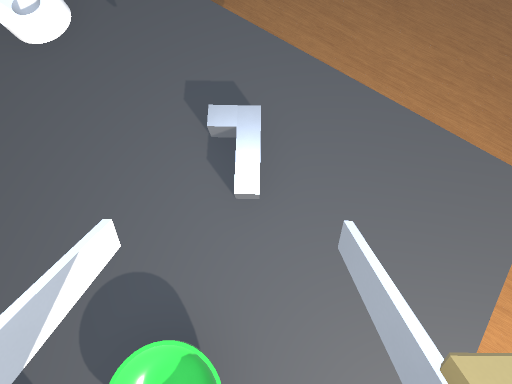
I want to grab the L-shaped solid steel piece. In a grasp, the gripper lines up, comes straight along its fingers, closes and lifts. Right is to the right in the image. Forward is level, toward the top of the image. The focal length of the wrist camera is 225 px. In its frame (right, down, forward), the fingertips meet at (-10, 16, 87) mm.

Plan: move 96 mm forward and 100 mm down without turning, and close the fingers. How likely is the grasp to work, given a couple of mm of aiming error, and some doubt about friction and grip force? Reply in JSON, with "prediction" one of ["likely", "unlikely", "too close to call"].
{"prediction": "unlikely"}
